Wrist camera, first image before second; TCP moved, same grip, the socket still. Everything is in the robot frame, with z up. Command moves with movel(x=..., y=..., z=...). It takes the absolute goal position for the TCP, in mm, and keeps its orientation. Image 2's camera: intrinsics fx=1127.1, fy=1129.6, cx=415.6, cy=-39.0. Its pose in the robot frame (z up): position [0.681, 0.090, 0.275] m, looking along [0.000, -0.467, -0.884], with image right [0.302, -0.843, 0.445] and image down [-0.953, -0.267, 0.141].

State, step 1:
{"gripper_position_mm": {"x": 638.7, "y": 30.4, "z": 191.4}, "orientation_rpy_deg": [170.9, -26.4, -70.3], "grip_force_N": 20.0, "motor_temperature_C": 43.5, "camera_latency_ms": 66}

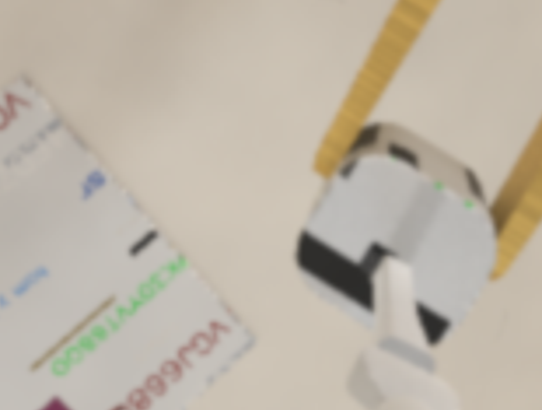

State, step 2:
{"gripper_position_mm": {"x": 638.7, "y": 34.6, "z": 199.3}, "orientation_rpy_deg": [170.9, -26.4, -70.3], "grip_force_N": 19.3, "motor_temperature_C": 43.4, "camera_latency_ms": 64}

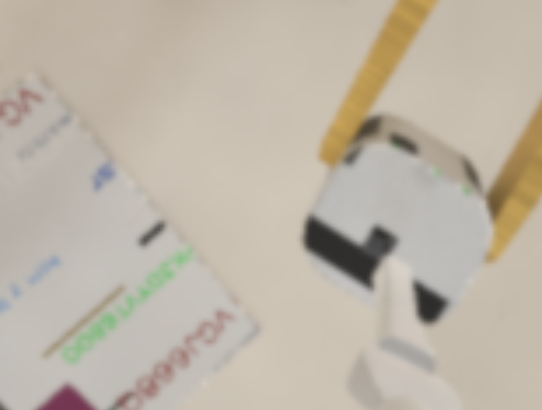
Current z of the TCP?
199.3 mm

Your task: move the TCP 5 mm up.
movel(x=638.7, y=34.6, z=204.3)

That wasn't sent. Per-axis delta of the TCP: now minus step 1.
{"x": 0.0, "y": 4.2, "z": 7.9}
